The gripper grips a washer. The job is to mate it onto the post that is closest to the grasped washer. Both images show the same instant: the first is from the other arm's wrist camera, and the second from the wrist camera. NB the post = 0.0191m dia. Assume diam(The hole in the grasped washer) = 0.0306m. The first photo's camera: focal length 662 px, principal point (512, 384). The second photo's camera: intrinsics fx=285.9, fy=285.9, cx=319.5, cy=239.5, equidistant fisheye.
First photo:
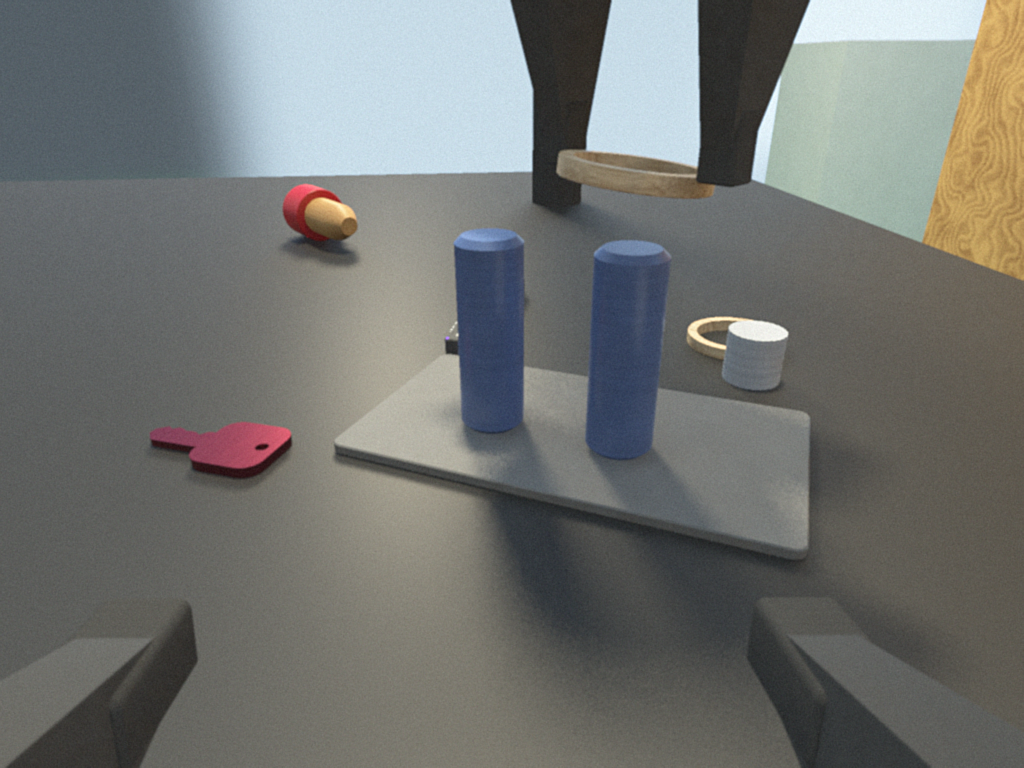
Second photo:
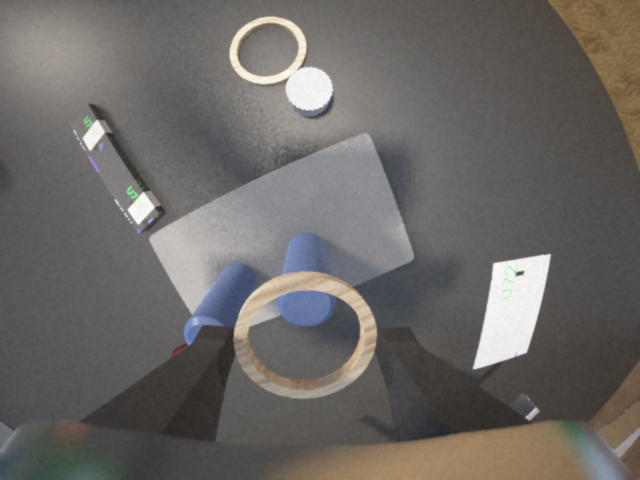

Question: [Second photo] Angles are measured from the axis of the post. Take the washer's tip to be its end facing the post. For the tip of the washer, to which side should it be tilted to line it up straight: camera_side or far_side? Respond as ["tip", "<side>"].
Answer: ["tip", "camera_side"]
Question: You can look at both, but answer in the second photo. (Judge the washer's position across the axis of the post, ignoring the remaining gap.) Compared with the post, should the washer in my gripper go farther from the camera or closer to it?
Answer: It should go closer to the camera.
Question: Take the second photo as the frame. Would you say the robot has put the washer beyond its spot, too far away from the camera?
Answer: Yes
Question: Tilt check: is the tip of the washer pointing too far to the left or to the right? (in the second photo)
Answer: left
